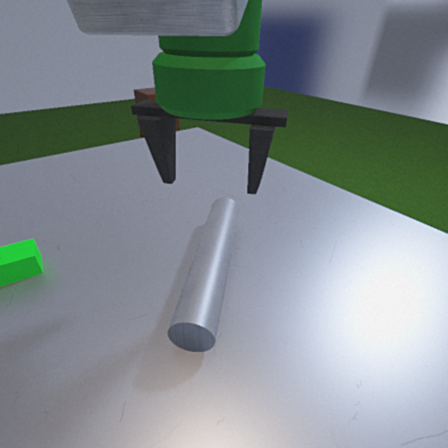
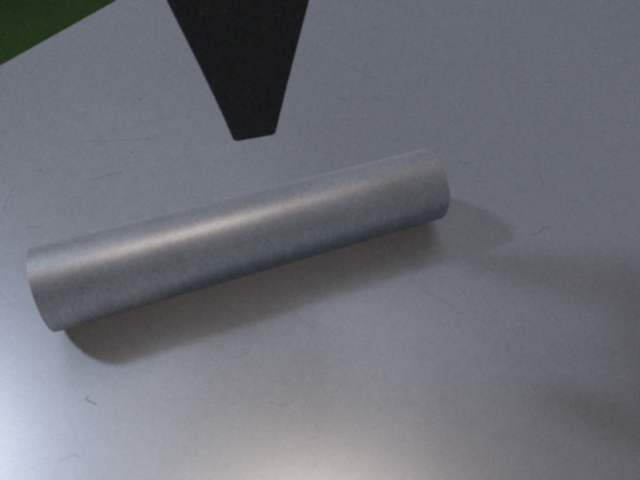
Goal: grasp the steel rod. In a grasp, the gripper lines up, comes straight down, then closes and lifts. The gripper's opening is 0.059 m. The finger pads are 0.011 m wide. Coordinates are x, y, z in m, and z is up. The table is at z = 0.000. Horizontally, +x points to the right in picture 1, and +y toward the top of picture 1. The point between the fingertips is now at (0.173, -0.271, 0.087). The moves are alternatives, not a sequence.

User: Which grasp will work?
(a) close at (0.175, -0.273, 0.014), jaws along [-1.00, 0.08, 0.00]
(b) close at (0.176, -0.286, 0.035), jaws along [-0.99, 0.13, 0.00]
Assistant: (a)
